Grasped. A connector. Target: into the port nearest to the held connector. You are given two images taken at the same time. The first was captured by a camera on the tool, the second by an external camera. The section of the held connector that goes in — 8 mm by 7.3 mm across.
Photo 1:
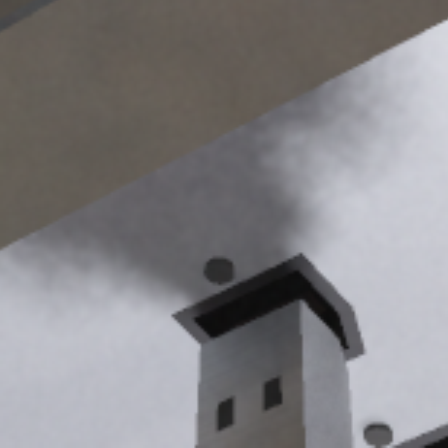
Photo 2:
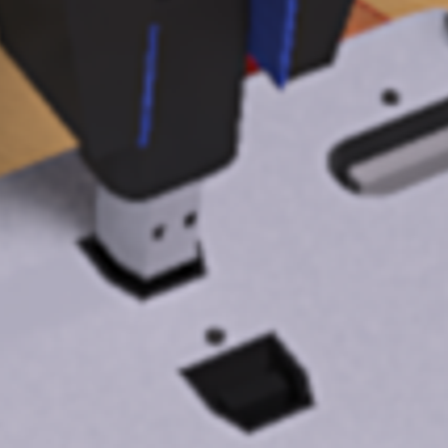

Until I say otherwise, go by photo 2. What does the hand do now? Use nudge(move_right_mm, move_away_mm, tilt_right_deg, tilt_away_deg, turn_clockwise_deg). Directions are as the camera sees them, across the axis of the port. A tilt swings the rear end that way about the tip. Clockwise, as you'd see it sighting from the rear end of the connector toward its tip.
nudge(-0.2, 0.0, 0, 0, 0)

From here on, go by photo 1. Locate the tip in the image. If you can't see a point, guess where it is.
[281, 351]

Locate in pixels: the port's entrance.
[278, 329]

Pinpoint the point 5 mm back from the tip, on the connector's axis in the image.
[283, 426]

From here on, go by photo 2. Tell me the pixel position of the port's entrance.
[147, 255]

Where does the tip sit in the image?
[150, 244]

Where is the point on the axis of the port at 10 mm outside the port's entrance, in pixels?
[153, 181]

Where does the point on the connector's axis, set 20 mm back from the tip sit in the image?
[162, 91]

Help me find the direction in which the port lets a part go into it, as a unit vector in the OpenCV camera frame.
[-0.03, 0.72, 0.69]

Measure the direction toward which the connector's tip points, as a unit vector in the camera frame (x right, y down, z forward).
[-0.03, 0.72, 0.69]

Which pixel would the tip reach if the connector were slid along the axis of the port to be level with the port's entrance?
[149, 256]

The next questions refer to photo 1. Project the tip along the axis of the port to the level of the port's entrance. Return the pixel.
[281, 329]

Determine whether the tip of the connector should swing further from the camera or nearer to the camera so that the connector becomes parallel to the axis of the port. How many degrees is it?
0°
